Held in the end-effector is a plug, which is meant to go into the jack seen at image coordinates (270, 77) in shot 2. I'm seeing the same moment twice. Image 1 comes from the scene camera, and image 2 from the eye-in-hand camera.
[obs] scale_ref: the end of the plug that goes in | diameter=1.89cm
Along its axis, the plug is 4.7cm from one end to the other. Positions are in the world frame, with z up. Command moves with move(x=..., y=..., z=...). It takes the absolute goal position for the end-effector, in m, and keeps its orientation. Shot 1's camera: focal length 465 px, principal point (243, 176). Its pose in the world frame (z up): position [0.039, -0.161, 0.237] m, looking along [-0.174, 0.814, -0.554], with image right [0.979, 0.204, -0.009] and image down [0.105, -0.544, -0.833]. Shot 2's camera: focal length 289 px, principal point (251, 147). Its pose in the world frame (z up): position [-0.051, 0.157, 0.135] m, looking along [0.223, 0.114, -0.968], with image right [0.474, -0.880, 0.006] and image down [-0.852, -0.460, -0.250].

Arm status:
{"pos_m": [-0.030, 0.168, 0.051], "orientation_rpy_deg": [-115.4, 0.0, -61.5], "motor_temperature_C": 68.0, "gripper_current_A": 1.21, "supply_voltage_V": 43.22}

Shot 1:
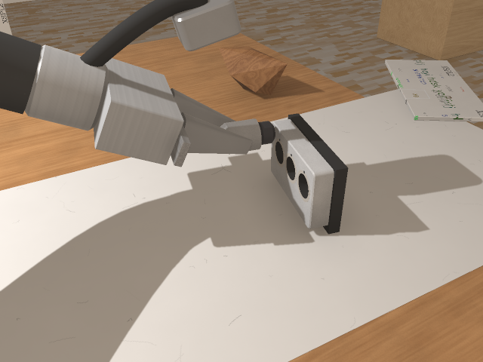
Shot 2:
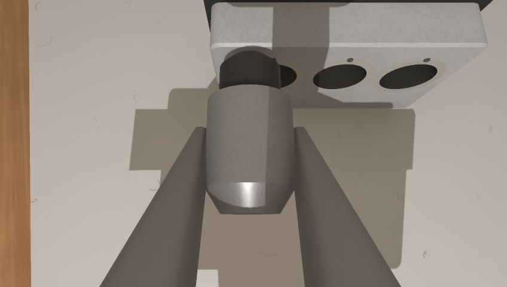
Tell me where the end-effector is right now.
[-0.030, 0.168, 0.051]
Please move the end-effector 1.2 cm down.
move(x=-0.030, y=0.168, z=0.039)
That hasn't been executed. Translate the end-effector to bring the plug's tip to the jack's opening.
move(x=-0.023, y=0.163, z=0.034)
